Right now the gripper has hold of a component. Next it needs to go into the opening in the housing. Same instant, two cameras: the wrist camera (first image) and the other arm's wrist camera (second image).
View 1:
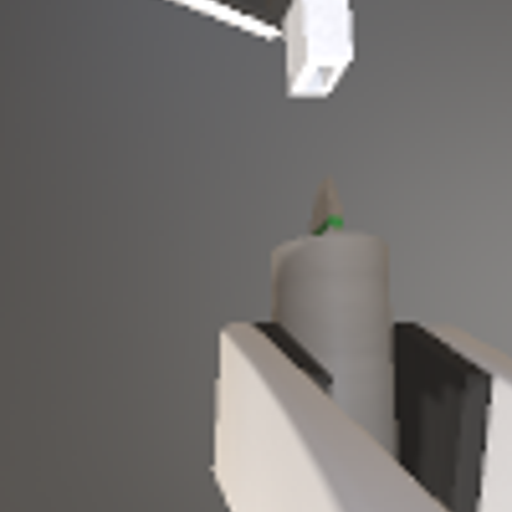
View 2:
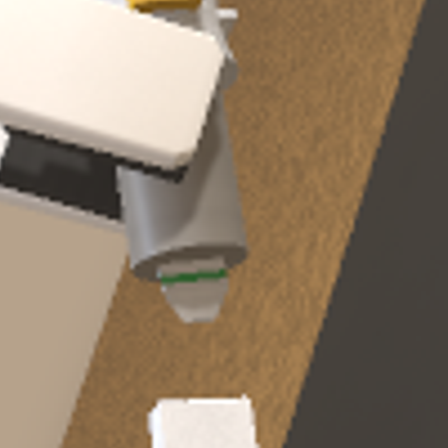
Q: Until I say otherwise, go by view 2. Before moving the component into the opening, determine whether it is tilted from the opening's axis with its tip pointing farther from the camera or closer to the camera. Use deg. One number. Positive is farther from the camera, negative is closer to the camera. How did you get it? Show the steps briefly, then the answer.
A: Tip at (199, 321)
30 mm back along its center line: (165, 104)
If it were straight, that would be at (171, 109)
The difference has a component of 7.0 px closer to the camera
At about 4.01 px/mm, that's 7.0 / 4.01 = 1.7 mm
Its rear end leans asin(1.7 / 30) = 3° that way, so its tip points farther from the camera
=> 3

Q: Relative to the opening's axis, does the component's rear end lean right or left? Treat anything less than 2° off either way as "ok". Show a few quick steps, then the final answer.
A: Tip at (199, 321)
30 mm back along its center line: (165, 104)
If it were straight, that would be at (171, 109)
The difference has a component of 5.9 px left
At about 7.97 px/mm, that's 5.9 / 7.97 = 0.7 mm
Its rear end leans asin(0.7 / 30) = 1° that way, so its tip points right
=> ok

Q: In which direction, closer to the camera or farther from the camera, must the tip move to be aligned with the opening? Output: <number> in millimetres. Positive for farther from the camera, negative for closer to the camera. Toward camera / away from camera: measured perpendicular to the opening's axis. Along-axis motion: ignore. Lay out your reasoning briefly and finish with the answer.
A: View 2: tip at (199, 321), opening at (198, 404)
View 1: tip at (325, 180), opening at (320, 79)
Let g be the gap along the axis, d the offset away from view 2's camera, and s the offset to the right in view 2
s ≈ 1.3 mm
In view 2 it looks 10.3 mm out along the axis: 0.95 g - 0.31 d = 10.3
In view 1 it looks -0.3 mm across the axis (right is positive): 0.86 d - 0.51 s = -0.3
Solving: g = 11.0 mm, d = 0.4 mm
=> -0.4

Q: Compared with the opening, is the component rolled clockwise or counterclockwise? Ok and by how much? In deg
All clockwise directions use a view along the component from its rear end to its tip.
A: clockwise, 4°
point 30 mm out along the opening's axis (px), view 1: (341, 353)
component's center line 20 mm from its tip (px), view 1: (332, 362)
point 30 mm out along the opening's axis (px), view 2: (171, 185)
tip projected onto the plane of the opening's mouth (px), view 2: (209, 403)
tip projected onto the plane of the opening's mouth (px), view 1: (317, 83)

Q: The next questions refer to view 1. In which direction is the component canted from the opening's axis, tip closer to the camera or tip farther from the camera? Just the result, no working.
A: farther
